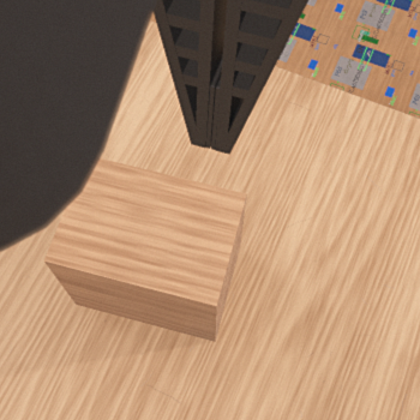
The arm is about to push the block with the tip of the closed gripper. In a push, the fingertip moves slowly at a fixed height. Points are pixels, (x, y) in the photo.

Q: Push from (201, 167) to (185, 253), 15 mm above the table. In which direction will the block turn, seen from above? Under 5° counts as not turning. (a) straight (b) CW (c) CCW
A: b
